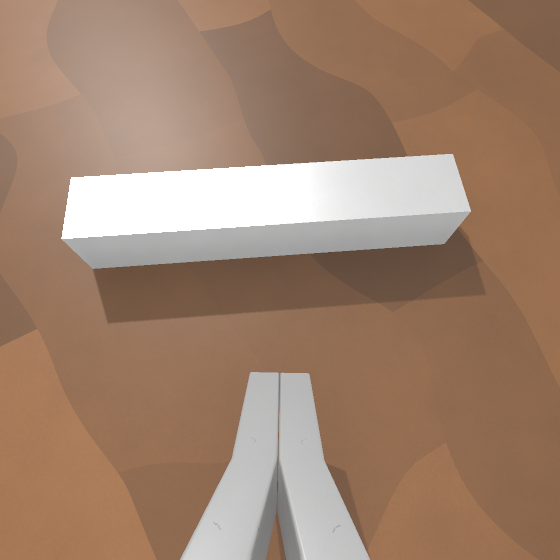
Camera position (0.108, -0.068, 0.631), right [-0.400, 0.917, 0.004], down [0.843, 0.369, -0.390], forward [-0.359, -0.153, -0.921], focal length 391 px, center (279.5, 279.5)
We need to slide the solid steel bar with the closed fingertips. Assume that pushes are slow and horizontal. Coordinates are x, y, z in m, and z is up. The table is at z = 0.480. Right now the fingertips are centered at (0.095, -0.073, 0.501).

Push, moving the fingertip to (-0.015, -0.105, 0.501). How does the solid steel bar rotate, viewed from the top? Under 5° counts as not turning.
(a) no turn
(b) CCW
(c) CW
b

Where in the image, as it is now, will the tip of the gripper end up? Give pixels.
(314, 127)

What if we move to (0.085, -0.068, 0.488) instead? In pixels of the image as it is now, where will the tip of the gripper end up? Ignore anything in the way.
(305, 381)
